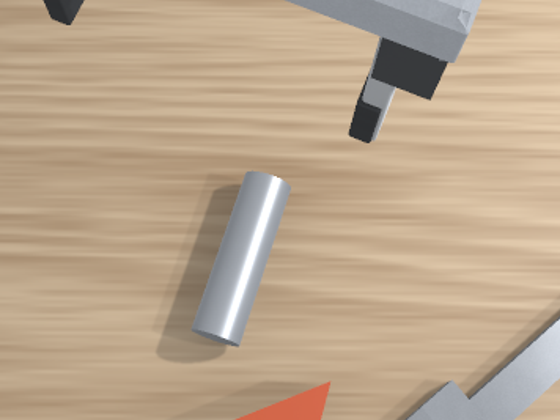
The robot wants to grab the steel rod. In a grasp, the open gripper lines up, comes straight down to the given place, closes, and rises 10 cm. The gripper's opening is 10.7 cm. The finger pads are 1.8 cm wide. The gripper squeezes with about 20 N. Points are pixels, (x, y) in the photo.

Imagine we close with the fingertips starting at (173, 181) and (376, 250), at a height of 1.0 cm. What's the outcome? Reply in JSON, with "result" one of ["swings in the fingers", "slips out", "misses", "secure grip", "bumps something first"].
{"result": "secure grip"}
